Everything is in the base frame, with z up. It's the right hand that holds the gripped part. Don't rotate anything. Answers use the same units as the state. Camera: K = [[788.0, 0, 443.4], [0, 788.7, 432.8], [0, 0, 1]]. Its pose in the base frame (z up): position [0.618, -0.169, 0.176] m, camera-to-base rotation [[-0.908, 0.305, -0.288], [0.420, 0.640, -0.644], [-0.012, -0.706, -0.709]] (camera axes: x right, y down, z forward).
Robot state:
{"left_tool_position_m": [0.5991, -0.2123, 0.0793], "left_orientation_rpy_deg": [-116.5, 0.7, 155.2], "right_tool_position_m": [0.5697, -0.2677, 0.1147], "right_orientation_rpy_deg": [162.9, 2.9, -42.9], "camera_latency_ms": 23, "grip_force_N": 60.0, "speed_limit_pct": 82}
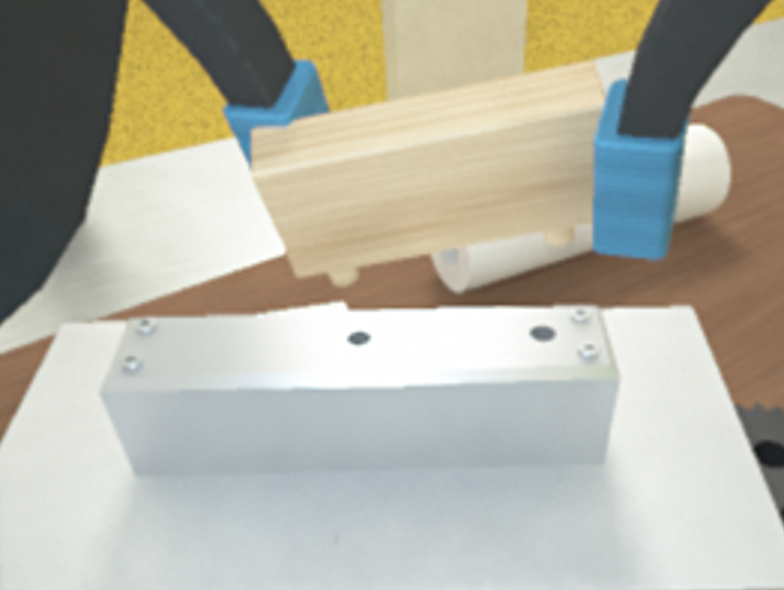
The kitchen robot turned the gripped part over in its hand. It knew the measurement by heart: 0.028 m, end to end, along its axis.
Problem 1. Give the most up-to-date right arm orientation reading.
[162.9, 2.9, -42.9]

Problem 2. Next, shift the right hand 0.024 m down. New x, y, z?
[0.5697, -0.2677, 0.0907]
